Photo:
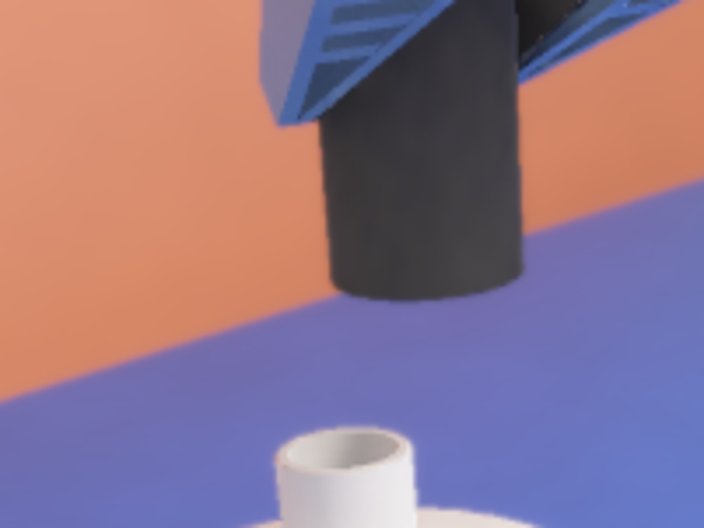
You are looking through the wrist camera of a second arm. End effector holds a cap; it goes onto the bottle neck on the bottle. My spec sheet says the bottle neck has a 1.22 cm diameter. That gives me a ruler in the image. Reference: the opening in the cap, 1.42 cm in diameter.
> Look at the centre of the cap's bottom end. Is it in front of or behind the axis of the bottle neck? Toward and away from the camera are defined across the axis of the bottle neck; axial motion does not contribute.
Behind

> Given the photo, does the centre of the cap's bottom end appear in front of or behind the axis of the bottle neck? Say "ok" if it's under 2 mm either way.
Behind

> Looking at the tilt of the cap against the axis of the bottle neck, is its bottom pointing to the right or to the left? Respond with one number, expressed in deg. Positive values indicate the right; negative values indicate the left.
0

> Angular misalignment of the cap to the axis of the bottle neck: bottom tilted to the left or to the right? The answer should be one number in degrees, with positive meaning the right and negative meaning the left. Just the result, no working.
0

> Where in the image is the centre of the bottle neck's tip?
(342, 449)

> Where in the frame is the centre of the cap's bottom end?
(427, 277)

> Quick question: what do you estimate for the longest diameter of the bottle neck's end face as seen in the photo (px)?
136 px

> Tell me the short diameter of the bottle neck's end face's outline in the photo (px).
45 px

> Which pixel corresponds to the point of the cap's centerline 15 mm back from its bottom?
(417, 115)

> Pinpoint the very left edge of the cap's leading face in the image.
(330, 284)

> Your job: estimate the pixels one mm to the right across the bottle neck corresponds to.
11.2

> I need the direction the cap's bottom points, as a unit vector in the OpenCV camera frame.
[0.08, 0.92, 0.37]

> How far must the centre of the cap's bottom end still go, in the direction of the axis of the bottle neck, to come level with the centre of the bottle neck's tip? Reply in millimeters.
11.7 mm

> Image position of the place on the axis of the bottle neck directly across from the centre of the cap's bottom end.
(331, 323)

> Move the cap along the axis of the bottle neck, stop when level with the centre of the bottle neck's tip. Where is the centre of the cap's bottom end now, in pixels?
(434, 395)

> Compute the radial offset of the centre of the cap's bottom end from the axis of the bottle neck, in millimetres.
16.4 mm
